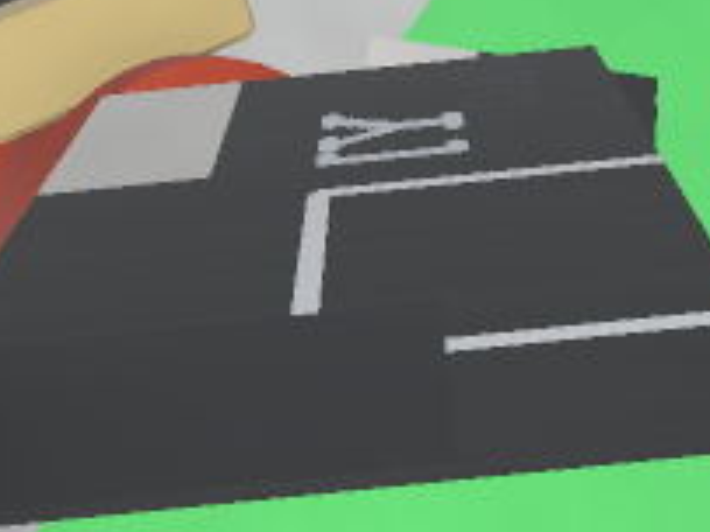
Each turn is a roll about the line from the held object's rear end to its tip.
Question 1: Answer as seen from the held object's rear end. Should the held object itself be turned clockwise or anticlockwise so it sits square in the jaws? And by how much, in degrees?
Clockwise, 8°
